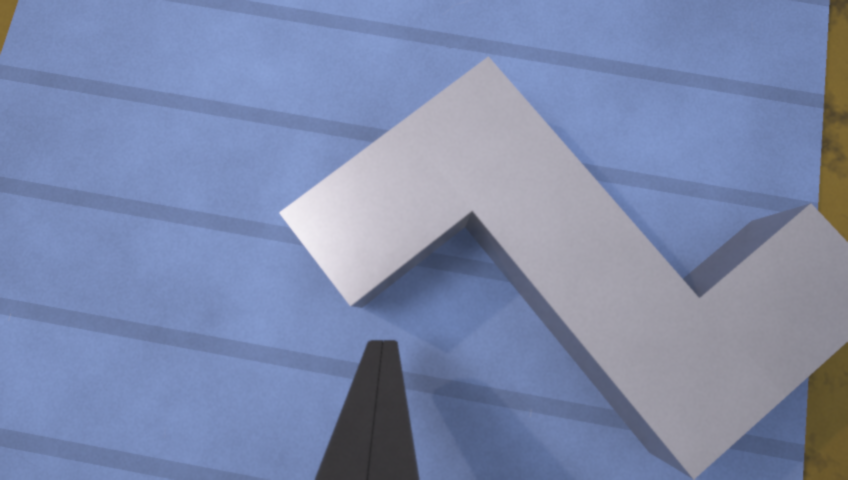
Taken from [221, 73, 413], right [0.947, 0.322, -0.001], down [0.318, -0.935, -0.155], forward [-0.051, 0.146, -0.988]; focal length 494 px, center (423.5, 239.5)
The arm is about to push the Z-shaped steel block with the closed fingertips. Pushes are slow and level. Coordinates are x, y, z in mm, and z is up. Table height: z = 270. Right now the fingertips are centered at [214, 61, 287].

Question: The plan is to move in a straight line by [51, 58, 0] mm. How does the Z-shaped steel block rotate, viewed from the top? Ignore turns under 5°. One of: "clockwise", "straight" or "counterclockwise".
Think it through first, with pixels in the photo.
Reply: The push goes from [384, 353] to [641, 201].
In the photo, it goes mostly right.
The center of mass is at [570, 259]. Projected to the push's height, it's at [577, 256].
The push's line passes above the center of mass.
Pushing right, above the center of mass, turns it clockwise.
Answer: clockwise

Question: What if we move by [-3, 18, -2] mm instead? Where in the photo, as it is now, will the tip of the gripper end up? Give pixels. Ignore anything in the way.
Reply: [396, 279]

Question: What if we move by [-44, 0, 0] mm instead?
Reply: [220, 295]

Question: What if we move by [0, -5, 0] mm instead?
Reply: [377, 372]

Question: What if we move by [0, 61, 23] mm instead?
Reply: [467, 93]

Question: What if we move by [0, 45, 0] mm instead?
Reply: [441, 185]
